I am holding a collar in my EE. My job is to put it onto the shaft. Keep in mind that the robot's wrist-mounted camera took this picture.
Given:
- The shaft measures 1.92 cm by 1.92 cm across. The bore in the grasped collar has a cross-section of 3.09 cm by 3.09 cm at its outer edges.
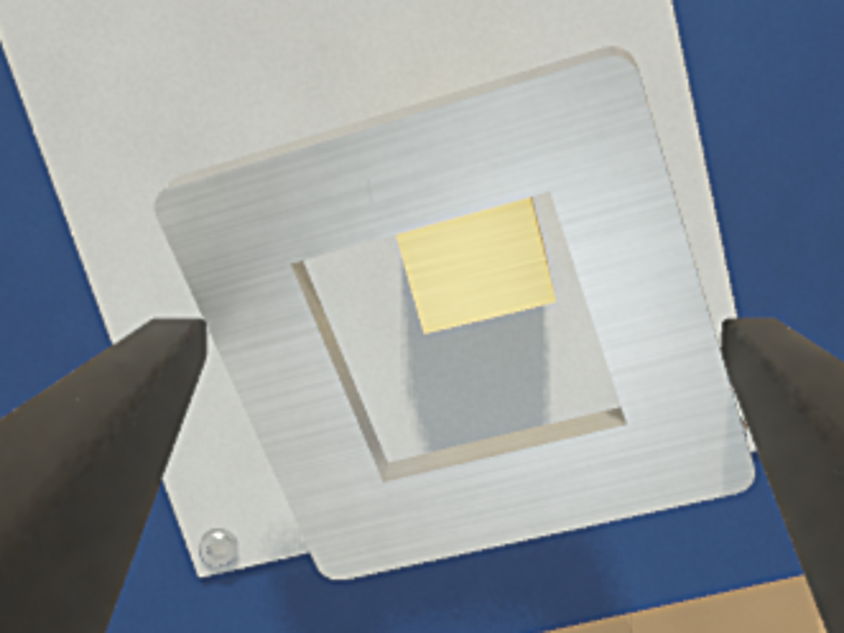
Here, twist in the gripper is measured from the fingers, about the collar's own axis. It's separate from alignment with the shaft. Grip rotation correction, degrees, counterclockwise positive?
-19°
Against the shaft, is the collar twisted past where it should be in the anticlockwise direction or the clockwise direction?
anticlockwise
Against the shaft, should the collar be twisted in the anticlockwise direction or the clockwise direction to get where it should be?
clockwise
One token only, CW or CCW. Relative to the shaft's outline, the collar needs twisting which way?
CW
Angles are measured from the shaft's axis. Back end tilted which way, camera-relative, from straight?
Away from the camera.
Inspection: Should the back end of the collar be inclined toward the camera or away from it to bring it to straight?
The back end should be inclined 6° toward the camera.
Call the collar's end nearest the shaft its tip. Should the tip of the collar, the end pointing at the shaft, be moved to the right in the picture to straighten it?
No
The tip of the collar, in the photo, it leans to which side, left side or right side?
right
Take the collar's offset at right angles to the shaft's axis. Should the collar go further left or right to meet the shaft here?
right
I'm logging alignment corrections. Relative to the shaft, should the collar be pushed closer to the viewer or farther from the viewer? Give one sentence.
It should be pushed closer to the viewer.
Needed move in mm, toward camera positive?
0.6 mm
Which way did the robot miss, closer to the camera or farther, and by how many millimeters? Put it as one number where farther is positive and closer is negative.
+0.6 mm
